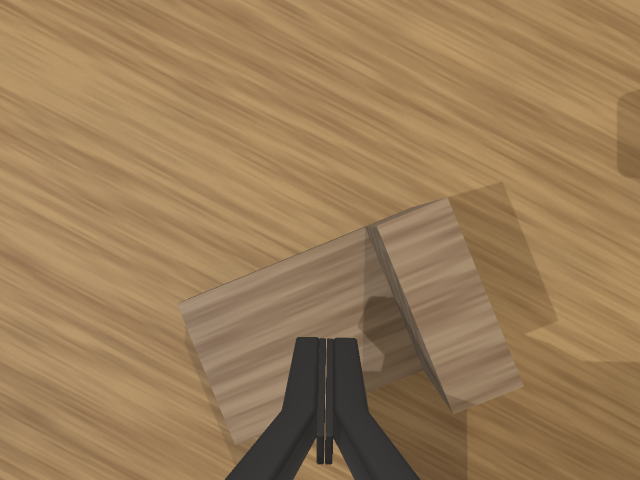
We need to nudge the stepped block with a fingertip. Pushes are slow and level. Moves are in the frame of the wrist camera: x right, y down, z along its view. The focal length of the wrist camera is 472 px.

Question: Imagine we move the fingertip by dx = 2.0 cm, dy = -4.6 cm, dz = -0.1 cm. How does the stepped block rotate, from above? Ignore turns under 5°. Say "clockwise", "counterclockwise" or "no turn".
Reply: clockwise

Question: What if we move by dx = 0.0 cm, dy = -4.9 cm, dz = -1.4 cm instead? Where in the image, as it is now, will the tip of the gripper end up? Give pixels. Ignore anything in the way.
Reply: (327, 170)

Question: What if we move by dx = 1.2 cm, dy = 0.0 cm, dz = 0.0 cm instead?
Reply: (369, 352)

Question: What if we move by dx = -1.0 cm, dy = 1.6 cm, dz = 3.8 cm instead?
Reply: (295, 371)
